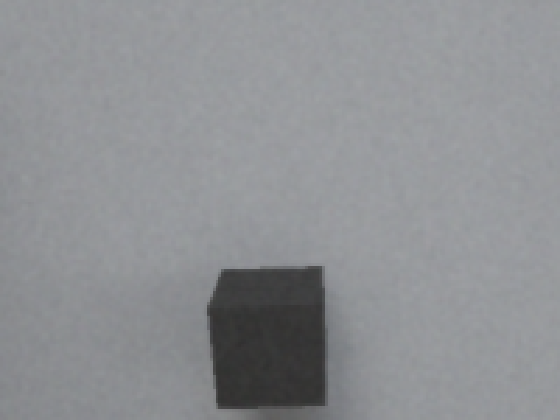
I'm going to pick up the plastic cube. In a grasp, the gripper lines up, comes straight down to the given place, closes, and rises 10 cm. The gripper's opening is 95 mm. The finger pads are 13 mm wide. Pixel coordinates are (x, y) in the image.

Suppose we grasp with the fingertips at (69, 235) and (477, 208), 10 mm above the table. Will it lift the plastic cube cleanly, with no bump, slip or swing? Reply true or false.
false
